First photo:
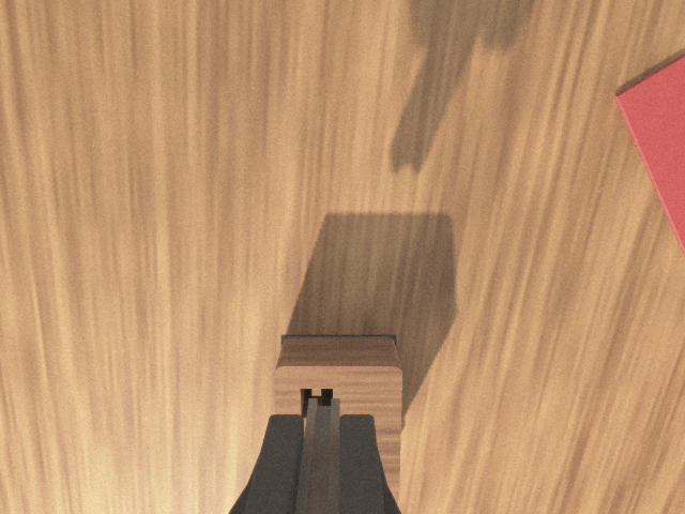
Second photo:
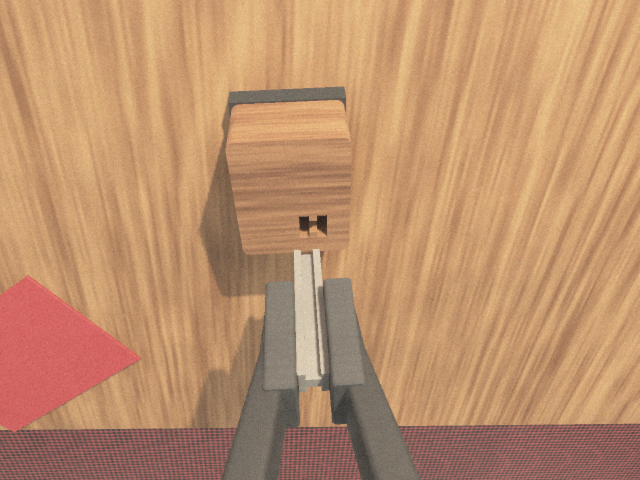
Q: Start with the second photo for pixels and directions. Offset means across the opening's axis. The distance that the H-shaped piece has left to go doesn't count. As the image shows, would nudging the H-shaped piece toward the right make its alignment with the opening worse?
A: No
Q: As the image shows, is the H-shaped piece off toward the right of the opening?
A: No
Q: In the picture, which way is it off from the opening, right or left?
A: left
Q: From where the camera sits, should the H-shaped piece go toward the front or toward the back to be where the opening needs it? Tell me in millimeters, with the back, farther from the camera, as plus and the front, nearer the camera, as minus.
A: -3.6 mm
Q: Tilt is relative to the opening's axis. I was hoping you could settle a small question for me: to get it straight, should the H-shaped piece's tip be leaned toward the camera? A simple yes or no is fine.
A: Yes
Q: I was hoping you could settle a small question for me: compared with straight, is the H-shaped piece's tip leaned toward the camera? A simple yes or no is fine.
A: No
